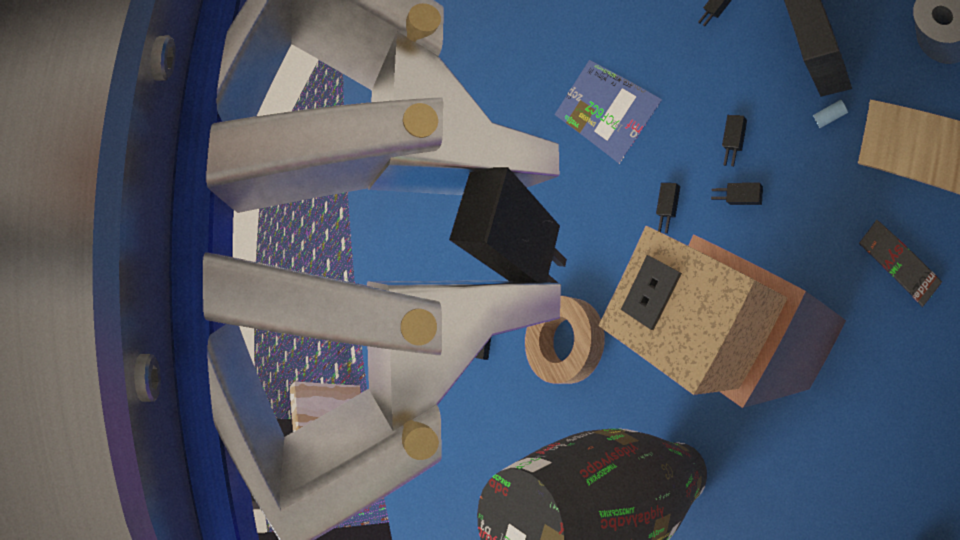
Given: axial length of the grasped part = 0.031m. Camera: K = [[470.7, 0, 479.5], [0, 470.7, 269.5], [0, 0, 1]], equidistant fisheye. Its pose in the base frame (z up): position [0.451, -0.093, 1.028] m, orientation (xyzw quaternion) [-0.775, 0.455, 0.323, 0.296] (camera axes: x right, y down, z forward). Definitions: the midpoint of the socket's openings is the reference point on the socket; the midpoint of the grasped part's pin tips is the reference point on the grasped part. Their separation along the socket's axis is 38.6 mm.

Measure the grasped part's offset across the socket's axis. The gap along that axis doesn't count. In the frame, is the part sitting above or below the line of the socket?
Below
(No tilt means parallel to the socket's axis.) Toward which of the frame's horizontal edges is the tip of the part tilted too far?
Toward the bottom edge
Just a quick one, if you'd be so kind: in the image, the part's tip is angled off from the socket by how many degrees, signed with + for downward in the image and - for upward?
+13.0°
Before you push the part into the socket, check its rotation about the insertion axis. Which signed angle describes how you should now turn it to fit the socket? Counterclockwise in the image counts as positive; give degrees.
-23.1°
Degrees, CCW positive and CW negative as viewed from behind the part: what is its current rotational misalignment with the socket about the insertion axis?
23.1°
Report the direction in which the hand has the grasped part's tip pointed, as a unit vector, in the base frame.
[-0.29, 0.23, -0.93]
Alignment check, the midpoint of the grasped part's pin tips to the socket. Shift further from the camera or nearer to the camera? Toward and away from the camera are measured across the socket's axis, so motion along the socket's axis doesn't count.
further
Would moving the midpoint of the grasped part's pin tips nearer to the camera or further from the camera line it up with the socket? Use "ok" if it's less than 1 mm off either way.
further
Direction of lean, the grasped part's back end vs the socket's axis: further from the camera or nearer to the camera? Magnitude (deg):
17.3° nearer
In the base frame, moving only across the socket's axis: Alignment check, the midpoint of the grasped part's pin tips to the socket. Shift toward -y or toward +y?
+y
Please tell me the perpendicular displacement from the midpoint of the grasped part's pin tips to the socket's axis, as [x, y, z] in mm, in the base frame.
[0.4, 3.7, 0.0]
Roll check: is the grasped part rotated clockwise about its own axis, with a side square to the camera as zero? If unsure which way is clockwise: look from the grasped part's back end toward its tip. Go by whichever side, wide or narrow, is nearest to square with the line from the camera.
no
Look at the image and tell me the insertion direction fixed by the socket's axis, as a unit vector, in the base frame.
[0.00, 0.00, -1.00]
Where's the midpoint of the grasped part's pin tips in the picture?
(559, 275)
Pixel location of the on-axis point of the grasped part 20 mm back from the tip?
(513, 234)
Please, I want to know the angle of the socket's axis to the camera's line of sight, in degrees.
31.3
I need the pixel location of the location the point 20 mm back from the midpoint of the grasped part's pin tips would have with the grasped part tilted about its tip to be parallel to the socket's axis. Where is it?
(477, 255)
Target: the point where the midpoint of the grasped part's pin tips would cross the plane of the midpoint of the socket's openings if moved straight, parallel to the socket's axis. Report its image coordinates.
(658, 299)
